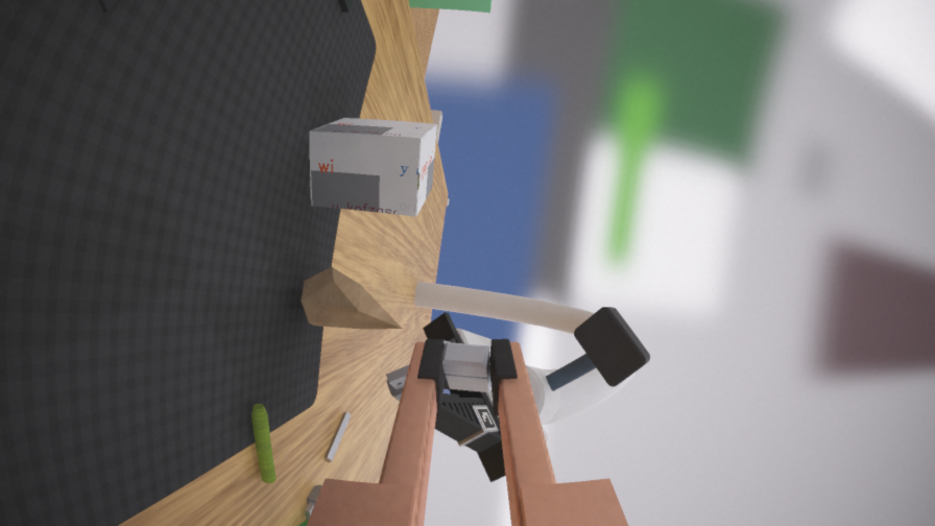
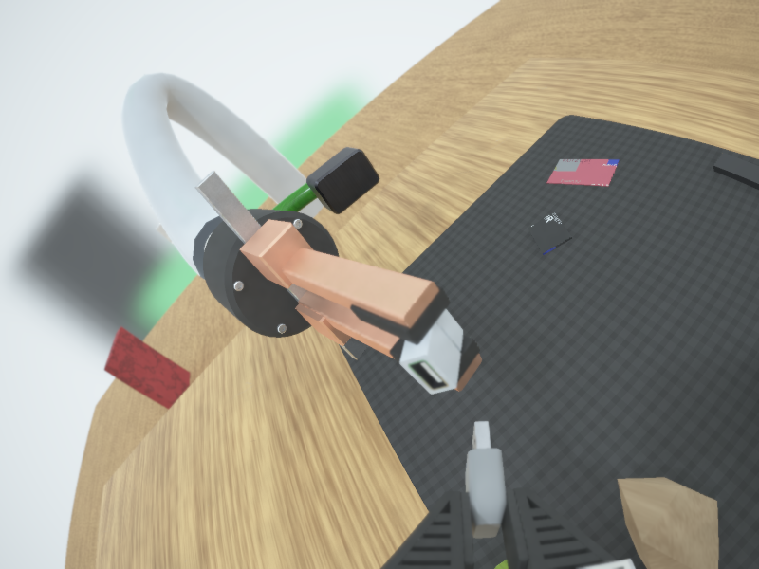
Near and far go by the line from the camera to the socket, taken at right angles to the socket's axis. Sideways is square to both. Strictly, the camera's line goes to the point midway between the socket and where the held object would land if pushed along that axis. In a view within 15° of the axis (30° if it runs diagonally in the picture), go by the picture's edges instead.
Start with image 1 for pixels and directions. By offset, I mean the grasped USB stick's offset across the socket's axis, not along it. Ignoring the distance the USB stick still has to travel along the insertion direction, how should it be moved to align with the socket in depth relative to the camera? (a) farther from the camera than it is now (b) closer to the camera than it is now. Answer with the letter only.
b
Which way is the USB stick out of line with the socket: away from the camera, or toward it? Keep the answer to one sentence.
It is out of line away from the camera.
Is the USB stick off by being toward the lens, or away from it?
Away from the lens, 16.1 mm.
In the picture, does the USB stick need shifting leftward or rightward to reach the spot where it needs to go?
It needs shifting rightward.
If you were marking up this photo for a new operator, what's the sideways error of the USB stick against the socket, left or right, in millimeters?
Left, 27.2 mm
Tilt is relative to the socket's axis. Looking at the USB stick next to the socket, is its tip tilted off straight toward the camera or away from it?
Its tip is tilted off toward the camera.
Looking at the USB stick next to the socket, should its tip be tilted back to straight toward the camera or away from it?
Its tip should be tilted back away from the camera.
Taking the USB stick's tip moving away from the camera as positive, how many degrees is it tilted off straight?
-8°
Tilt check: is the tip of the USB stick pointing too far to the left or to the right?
left
